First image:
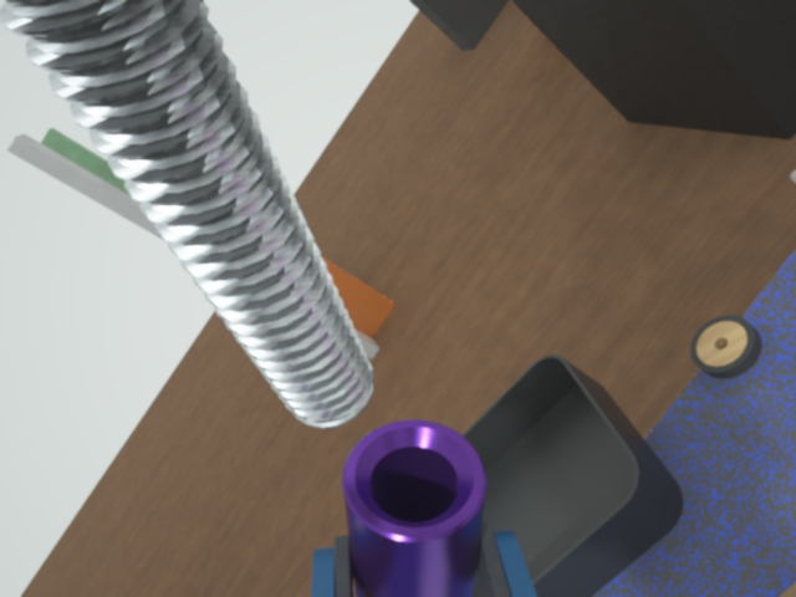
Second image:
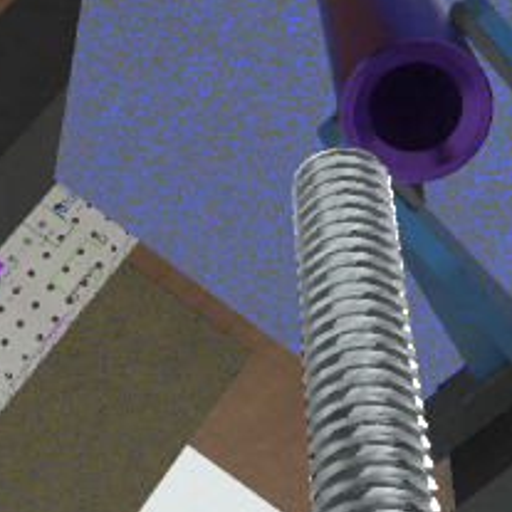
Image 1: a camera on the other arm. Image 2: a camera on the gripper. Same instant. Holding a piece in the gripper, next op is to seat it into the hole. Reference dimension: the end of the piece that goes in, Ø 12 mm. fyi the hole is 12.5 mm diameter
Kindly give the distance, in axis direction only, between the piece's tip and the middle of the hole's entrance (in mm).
13.2 mm
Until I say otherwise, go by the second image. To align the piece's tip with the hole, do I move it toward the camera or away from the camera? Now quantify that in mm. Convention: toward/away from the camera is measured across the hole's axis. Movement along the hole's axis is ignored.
toward, 0.6 mm
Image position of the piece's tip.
[340, 180]
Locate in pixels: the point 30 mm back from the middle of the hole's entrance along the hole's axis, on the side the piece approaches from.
[452, 211]
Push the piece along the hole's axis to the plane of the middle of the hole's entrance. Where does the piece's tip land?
[333, 140]
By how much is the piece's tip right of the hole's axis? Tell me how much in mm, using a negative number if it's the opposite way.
-11.3
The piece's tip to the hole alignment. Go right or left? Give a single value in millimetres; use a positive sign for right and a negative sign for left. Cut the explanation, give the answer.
11.3
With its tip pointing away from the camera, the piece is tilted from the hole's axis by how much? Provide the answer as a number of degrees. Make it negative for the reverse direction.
-18
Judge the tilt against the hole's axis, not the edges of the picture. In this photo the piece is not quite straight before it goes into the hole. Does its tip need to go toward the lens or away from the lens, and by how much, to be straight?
Away from the lens, 18°
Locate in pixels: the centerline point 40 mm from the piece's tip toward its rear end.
[369, 456]
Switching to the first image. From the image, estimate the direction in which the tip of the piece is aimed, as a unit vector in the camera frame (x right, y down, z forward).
[0.20, 0.59, 0.78]
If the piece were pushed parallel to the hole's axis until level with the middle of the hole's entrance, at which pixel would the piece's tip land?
[339, 452]
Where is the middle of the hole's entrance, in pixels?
[414, 473]
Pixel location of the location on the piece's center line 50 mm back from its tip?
[117, 25]
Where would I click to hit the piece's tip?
[331, 388]
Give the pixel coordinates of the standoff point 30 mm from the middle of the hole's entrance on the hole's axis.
[414, 303]
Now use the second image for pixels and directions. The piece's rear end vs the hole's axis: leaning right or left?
left
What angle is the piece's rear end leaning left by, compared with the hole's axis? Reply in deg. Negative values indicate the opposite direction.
4
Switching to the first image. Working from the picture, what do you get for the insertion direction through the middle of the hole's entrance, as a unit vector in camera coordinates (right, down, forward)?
[0.01, 0.79, 0.62]
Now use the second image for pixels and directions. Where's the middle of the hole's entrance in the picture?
[417, 113]
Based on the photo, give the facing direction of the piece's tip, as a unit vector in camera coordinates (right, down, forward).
[-0.08, -0.69, 0.72]
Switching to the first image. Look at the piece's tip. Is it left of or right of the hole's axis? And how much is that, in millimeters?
left, 10.4 mm
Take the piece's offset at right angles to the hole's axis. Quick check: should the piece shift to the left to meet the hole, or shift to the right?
It should shift to the right.
